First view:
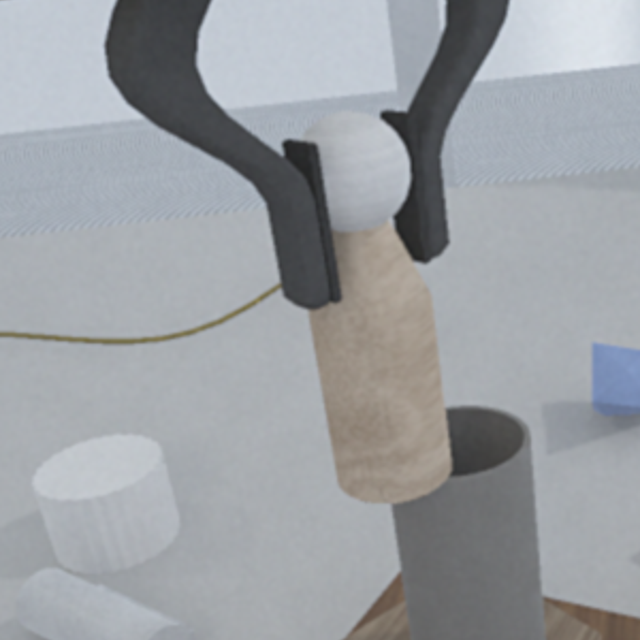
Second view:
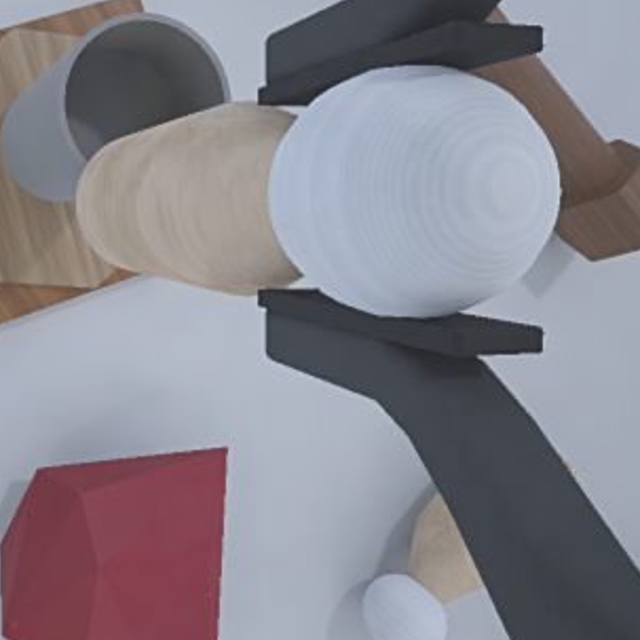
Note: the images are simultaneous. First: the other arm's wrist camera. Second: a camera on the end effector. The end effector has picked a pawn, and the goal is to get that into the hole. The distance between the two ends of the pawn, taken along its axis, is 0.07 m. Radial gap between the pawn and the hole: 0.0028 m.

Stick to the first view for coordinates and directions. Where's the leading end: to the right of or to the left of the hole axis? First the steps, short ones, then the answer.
Leading end at [394, 473], hole at [456, 440]
Gap along the axis ≈ 0.2 mm
Pushed straight in, it lands at [394, 473]
Its miss has a component of 65.4 px left
Scale that way ≈ 5.0 px/mm
Offset = 65.4 / 5.0 = 13.1 mm
So: Left

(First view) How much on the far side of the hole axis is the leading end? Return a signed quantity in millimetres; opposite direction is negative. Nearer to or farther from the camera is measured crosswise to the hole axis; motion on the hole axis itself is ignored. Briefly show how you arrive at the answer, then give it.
The first view: leading end at [394, 473], hole at [456, 440]
The second view: leading end at [140, 203], hole at [146, 104]
Let g be the gap along the axis, d the offset away from the first view's camera, and s the offset to the right in the first view
s ≈ -13.1 mm
In the first view it looks -5.0 mm out along the axis: 0.87 g + 0.49 d + 0.02 s = -5.0
In the second view it looks 14.6 mm across the axis (down is positive): -0.9 d - 0.43 s = 14.6
Solving: g = 0.2 mm, d = -10.0 mm
So: -10.0
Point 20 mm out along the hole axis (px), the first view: [446, 352]
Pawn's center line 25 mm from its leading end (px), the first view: [377, 357]
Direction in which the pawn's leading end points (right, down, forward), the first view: [0.10, 0.89, 0.45]
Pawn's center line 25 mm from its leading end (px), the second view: [208, 200]
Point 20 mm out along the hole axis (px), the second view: [198, 81]
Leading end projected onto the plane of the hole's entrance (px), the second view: [140, 203]
